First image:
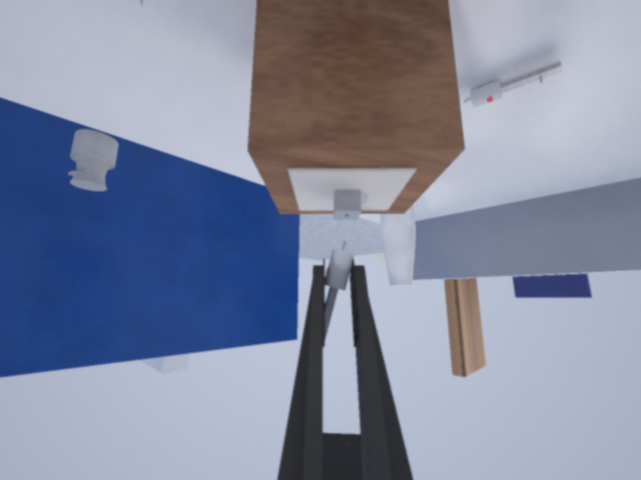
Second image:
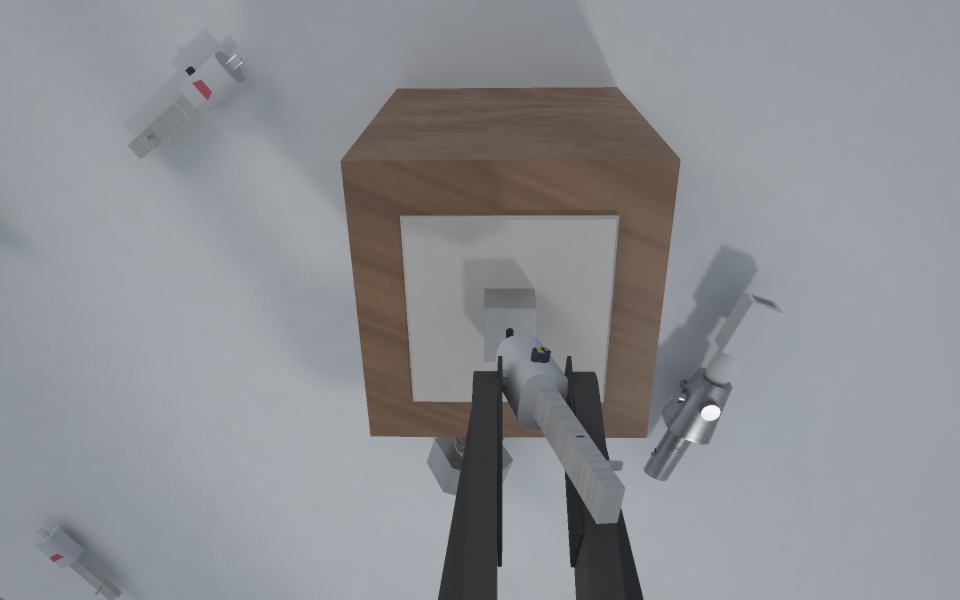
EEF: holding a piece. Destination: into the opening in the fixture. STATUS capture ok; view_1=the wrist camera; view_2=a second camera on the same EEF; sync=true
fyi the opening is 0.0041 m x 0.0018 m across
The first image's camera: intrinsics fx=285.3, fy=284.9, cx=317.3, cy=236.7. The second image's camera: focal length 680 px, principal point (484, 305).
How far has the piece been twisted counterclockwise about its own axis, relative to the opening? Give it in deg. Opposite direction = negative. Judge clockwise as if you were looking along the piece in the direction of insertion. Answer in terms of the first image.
-8.5

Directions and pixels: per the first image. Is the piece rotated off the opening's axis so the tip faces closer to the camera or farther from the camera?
Closer

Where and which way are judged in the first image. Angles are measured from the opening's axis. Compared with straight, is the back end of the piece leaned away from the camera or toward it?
Away from the camera

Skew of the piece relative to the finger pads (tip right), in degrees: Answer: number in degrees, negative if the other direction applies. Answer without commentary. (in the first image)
14.9

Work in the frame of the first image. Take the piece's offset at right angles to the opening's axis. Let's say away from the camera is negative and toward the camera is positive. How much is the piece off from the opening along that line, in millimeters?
-3 mm

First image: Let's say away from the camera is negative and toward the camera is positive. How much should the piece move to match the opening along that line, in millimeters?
+3 mm

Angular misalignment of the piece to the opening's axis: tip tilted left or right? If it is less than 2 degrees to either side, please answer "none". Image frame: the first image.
Right

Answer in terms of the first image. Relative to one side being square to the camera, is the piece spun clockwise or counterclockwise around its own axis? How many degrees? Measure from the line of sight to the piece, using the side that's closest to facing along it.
Hard to tell from this view: probably between 49.0 degrees clockwise and 10.0 degrees counterclockwise. I'd look again from closer, or from another side.
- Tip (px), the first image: (345, 241)
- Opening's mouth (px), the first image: (346, 215)
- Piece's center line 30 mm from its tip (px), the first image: (330, 301)
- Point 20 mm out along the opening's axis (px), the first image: (347, 256)
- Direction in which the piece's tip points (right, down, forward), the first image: [0.26, -0.96, 0.11]
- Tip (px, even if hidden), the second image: (512, 351)
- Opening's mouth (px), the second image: (509, 335)
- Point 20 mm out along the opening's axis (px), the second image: (510, 382)
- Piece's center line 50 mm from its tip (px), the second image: (599, 488)
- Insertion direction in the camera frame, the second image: [0.02, -0.46, 0.89]
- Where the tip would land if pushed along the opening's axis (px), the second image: (511, 324)
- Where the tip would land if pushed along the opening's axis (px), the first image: (345, 217)
